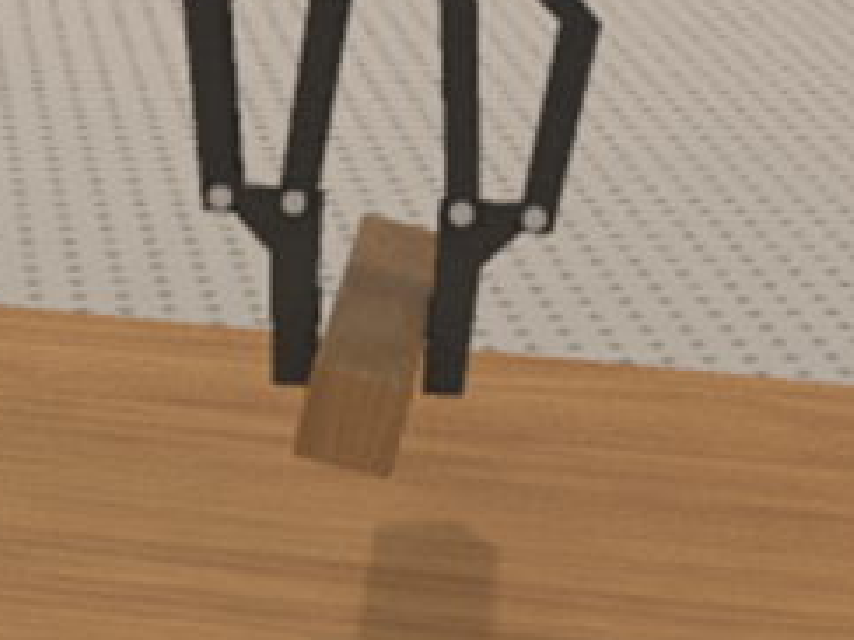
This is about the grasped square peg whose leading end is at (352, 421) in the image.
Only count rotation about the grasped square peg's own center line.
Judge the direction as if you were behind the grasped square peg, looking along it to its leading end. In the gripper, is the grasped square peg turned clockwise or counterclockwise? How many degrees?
11.4° counterclockwise
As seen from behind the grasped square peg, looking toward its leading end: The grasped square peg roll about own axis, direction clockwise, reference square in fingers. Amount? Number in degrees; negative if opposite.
-11.4
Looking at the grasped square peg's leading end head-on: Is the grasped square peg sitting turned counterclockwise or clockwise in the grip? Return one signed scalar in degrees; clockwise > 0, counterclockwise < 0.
11.4
